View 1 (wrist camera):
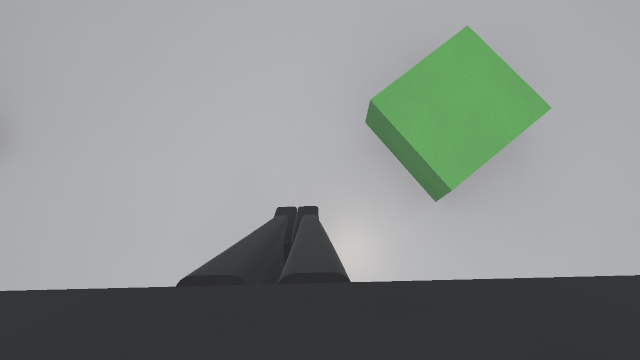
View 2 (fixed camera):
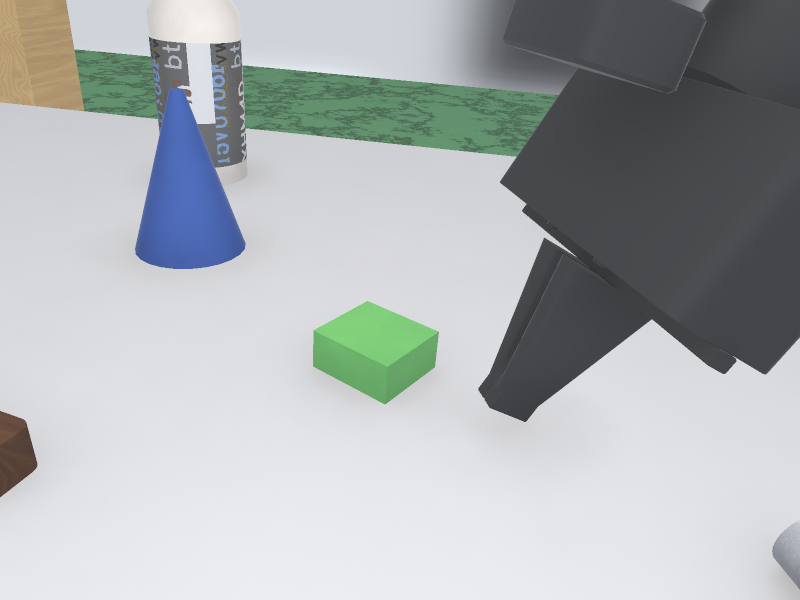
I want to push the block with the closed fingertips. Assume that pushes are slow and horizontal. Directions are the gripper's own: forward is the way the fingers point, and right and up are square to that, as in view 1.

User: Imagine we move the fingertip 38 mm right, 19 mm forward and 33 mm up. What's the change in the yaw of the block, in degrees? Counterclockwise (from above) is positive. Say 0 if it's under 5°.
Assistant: -23

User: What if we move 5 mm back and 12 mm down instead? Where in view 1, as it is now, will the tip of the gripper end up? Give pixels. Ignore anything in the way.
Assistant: (299, 277)
